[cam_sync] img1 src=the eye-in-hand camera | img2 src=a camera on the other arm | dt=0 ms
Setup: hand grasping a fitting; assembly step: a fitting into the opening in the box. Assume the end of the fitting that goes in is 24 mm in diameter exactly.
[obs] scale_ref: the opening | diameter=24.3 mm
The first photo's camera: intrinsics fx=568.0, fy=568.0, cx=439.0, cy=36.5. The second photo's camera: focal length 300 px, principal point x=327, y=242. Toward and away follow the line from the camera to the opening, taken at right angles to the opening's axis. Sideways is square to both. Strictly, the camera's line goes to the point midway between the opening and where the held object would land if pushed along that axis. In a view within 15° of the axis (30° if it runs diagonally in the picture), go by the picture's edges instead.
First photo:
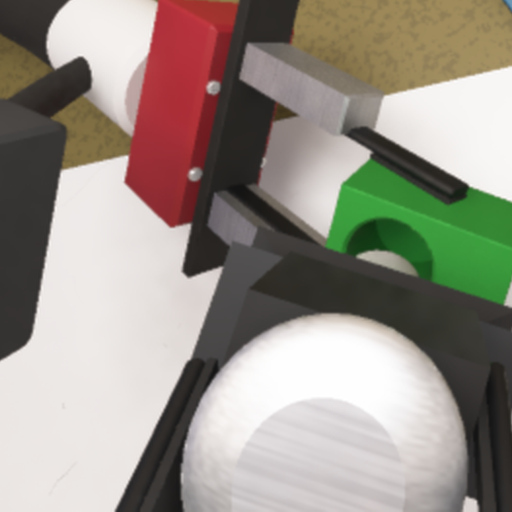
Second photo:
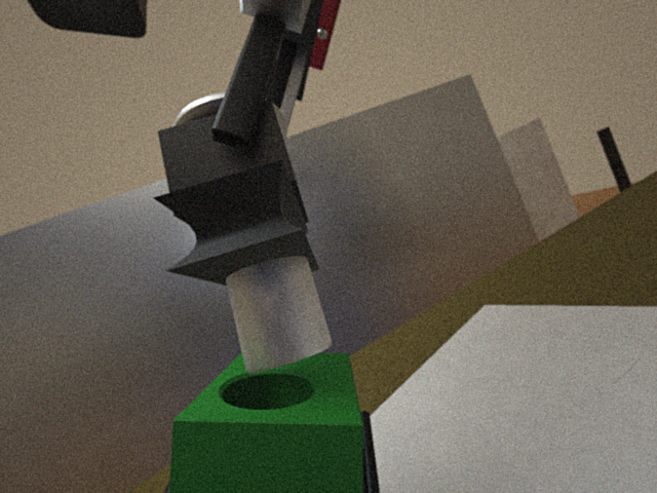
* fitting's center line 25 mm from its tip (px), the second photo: x=268, y=271
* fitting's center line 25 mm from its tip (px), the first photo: x=366, y=334
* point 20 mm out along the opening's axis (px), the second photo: x=272, y=310
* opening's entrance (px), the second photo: x=269, y=386
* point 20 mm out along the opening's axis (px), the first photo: x=359, y=307
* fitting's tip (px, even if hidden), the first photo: x=377, y=299
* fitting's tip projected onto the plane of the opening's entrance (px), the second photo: x=290, y=384
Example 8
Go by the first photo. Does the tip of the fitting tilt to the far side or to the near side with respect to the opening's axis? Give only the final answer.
far side
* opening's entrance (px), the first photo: x=387, y=265
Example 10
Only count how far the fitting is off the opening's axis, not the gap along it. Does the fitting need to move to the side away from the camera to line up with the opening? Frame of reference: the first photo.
No
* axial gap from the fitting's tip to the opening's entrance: 7.0 mm
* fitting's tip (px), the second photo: x=291, y=358
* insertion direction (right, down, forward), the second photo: [-0.02, 1.00, -0.07]
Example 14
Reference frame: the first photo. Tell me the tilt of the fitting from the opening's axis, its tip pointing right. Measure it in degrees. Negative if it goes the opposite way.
-4
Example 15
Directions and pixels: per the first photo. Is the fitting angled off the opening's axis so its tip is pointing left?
yes
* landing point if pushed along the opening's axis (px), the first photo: x=386, y=284
